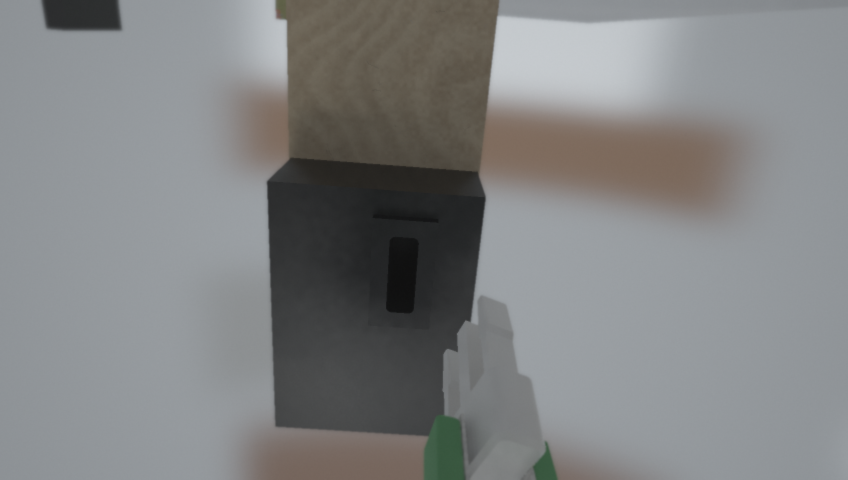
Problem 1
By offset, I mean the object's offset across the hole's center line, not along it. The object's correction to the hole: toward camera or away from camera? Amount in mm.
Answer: Toward camera, 1.5 mm.
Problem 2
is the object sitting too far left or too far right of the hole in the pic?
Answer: too far right
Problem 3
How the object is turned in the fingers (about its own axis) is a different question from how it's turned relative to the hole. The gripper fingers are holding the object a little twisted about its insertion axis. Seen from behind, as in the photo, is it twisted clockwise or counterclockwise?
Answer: Clockwise
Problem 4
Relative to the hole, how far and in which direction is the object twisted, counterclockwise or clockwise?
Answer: It's twisted 20° clockwise.
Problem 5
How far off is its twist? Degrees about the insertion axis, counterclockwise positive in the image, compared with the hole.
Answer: -20
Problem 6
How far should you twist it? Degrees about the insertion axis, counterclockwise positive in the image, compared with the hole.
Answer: +20
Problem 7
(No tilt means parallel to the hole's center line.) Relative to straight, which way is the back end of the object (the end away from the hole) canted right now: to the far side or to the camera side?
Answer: Far side
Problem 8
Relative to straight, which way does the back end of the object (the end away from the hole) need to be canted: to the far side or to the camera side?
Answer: Camera side
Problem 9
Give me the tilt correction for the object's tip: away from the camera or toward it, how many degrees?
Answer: Away from the camera, 9°
